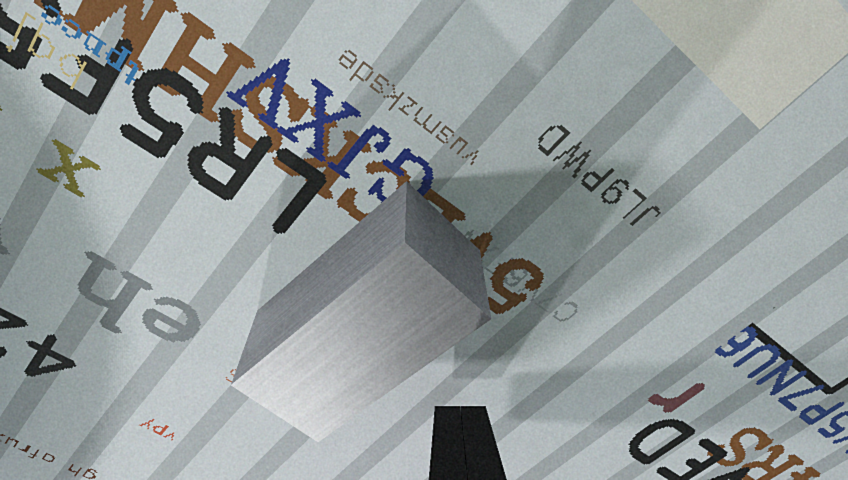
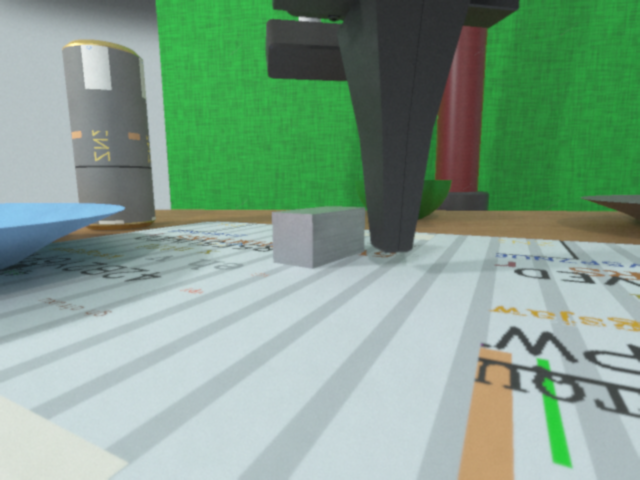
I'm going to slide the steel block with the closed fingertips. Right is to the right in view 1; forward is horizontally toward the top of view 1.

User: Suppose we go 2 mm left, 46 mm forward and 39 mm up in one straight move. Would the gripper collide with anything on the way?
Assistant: No.
